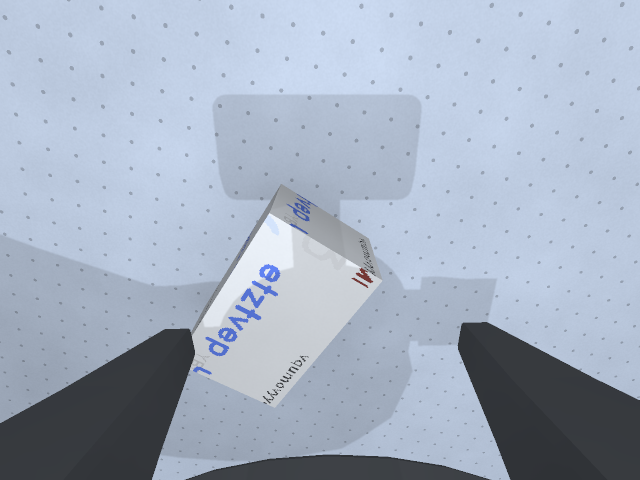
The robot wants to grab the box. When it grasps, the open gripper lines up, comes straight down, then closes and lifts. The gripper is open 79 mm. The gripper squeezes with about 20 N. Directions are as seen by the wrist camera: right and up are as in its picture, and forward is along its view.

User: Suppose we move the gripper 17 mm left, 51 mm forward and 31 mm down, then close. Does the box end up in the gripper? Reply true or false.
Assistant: false

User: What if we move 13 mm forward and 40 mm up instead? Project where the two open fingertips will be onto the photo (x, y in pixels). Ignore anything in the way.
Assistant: [206, 210] and [443, 204]

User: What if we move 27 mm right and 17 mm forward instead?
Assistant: [288, 326] and [517, 321]

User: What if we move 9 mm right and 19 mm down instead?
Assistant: [222, 402] and [490, 397]

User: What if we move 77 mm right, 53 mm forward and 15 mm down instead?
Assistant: [405, 339] and [580, 335]

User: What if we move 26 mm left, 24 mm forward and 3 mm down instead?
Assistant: [145, 330] and [360, 325]
